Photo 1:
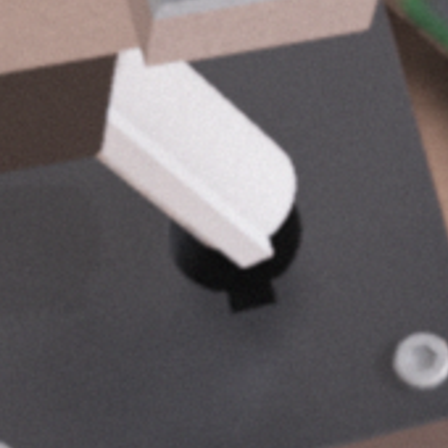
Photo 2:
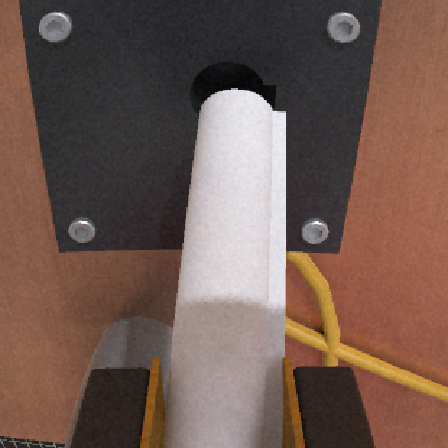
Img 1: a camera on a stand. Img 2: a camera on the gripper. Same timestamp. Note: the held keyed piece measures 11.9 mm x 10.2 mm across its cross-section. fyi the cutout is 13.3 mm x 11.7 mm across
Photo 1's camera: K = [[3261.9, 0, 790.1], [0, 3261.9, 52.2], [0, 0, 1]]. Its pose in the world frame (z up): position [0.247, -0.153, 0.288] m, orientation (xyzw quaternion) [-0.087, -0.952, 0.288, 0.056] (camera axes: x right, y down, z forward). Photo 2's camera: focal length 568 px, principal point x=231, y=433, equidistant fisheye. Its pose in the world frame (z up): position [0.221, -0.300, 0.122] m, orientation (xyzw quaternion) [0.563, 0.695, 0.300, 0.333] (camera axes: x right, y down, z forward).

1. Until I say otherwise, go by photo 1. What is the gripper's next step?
Tilt the held keyed piece's back end 21 deg to the right, pivoting on its leading end. Shift the held keyed piece 1 mm to the left and 1 mm further from the camera. Then slide it straight in.
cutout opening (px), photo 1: x=234, y=232
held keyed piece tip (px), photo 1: x=238, y=192
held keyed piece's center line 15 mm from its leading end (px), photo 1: x=164, y=129
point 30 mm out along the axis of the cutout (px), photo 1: x=214, y=87
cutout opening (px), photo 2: x=227, y=96
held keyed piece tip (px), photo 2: x=236, y=116
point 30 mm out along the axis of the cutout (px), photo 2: x=230, y=181
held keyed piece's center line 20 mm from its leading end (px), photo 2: x=228, y=225
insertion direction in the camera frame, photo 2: [-0.02, -0.80, 0.60]
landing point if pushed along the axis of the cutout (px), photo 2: x=234, y=92
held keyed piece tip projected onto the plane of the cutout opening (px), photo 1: x=244, y=241
